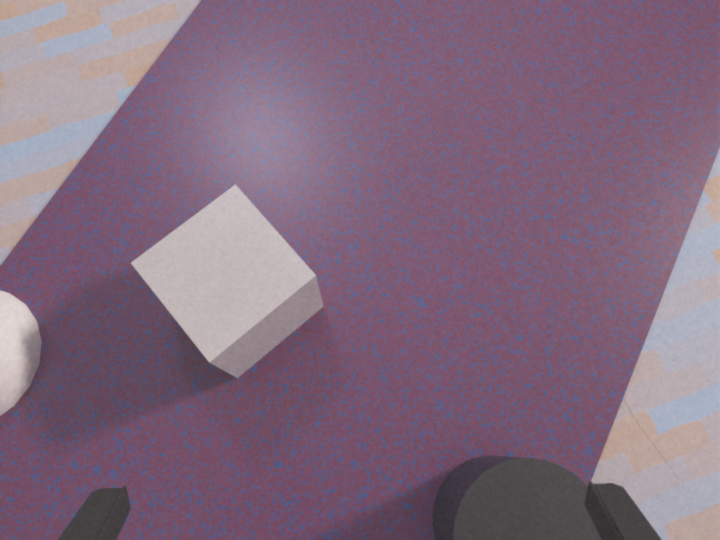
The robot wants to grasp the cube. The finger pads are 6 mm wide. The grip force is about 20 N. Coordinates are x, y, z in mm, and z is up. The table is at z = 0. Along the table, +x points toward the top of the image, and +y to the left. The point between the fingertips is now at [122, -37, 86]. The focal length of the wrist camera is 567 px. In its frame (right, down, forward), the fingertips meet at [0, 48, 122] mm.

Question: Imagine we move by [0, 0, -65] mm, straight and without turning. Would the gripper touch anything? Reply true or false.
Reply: true
